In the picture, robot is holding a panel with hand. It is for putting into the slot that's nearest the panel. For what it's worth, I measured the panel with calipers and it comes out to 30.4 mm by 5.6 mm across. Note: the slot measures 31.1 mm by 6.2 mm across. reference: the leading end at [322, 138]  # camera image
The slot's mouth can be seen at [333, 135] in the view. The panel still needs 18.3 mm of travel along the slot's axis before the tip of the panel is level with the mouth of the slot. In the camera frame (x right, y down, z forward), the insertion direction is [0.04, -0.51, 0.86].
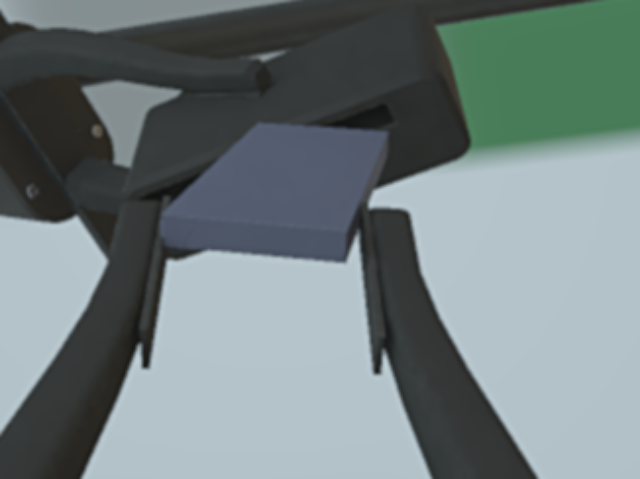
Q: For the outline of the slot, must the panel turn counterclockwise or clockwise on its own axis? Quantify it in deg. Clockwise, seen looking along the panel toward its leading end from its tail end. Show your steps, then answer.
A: Across its leading end, its midline runs from [258, 134] to [387, 143]
Matched to the slot, that would run from [263, 161] to [383, 115]
So it's rolled about 25° clockwise
Answer: 25° counterclockwise

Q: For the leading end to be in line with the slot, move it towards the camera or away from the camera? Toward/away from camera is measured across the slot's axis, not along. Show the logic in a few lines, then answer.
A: Leading end at [322, 138], slot at [333, 135]
Gap along the axis ≈ 18.3 mm
Pushed straight in, it lands at [321, 100]
Its miss has a component of 34.9 px towards the camera
Scale that way ≈ 3.46 px/mm
Offset = 34.9 / 3.46 = 10.1 mm
Answer: away

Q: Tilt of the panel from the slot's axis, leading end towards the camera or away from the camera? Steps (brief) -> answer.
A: Leading end at [322, 138]
50 mm back along its center line: [282, 195]
If it were straight, that would be at [324, 274]
The difference has a component of 69.8 px towards the camera
At about 4.31 px/mm, that's 69.8 / 4.31 = 16.2 mm
Its tail end leans asin(16.2 / 50) = 19° that way, so its leading end points away from the camera
Answer: away

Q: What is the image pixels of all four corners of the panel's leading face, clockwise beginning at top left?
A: [258, 122], [388, 131], [387, 155], [257, 145]

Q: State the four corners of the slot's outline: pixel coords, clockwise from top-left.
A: [272, 147], [386, 103], [395, 123], [283, 165]

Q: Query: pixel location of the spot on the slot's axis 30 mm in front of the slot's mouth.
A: [335, 203]

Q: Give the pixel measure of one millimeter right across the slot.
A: 4.0
